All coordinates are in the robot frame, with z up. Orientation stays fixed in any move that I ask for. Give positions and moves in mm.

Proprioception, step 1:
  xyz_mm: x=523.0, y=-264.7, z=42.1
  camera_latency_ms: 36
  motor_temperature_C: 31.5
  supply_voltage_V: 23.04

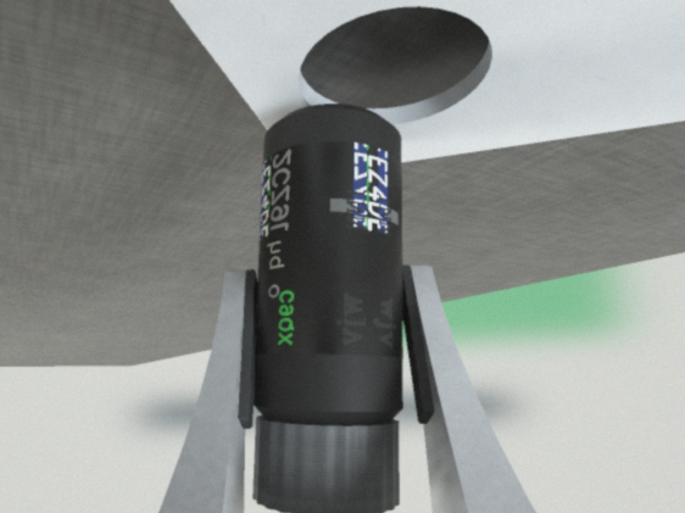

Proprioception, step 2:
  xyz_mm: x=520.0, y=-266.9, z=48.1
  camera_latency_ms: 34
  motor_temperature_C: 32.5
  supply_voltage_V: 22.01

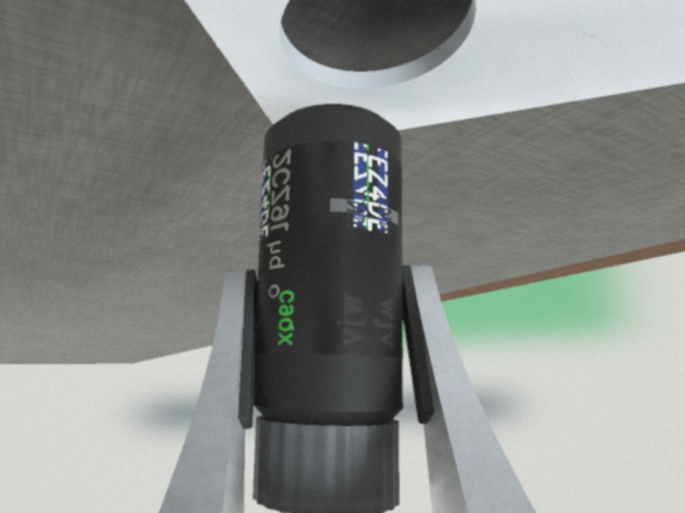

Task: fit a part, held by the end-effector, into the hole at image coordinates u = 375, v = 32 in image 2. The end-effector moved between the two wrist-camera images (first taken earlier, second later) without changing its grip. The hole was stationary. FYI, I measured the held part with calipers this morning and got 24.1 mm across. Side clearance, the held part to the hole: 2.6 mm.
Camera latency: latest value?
34 ms
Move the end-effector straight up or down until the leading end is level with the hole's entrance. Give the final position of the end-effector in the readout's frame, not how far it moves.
x=520.0, y=-266.9, z=38.7
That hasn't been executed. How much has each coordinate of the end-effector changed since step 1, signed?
x=-3.0, y=-2.2, z=6.0
